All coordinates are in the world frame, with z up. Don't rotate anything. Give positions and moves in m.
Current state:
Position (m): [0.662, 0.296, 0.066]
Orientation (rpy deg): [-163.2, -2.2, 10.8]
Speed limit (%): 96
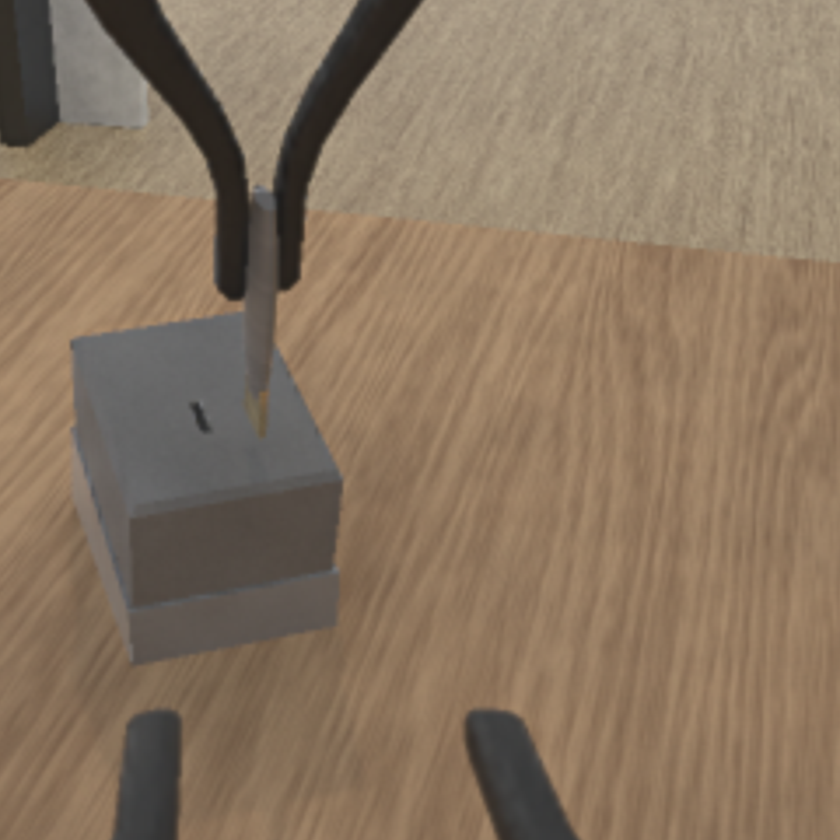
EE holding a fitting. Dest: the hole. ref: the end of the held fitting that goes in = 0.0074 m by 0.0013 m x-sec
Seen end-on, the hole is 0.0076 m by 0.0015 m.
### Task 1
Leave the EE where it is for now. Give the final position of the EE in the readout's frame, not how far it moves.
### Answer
[0.662, 0.296, 0.066]
